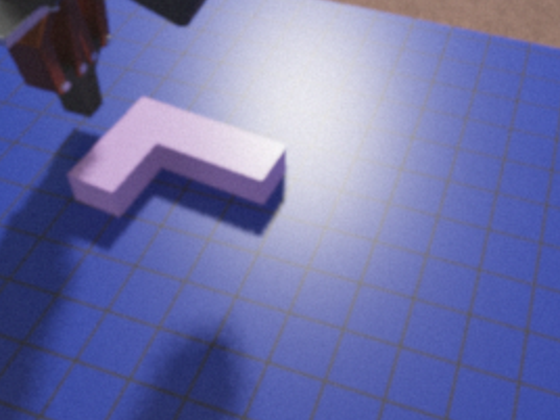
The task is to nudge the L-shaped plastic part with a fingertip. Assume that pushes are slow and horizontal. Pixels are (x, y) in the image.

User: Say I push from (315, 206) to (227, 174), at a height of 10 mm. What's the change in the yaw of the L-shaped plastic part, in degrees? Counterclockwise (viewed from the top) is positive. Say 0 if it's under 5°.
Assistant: 0
